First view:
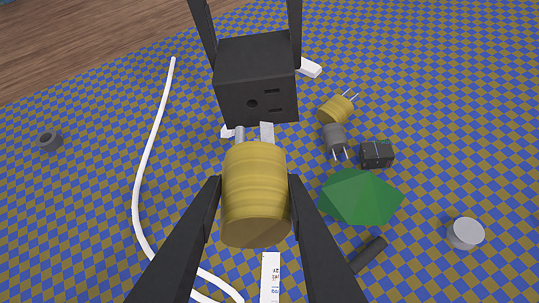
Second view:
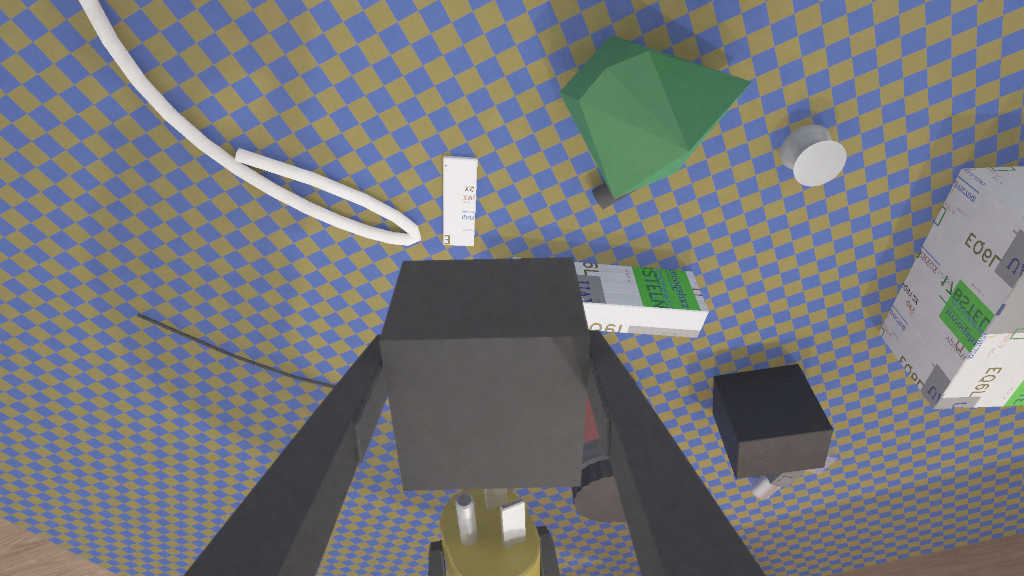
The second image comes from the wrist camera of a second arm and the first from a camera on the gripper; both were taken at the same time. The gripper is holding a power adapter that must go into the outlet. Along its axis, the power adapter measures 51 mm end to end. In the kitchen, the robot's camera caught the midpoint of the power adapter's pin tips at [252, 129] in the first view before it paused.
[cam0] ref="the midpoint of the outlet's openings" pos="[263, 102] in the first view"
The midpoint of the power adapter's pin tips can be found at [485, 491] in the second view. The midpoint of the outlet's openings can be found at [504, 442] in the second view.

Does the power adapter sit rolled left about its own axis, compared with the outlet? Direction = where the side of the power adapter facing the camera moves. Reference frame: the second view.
No
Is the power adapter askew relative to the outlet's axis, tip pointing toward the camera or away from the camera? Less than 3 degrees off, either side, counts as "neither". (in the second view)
Toward
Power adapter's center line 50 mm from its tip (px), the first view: [255, 231]
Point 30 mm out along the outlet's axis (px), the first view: [264, 146]
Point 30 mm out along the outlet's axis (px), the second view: [507, 521]
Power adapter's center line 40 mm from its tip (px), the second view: [492, 568]
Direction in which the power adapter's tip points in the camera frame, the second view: [-0.03, -0.80, -0.60]
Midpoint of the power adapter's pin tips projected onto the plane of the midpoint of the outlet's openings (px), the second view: [482, 441]
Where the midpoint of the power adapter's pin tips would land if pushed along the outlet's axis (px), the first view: [252, 104]
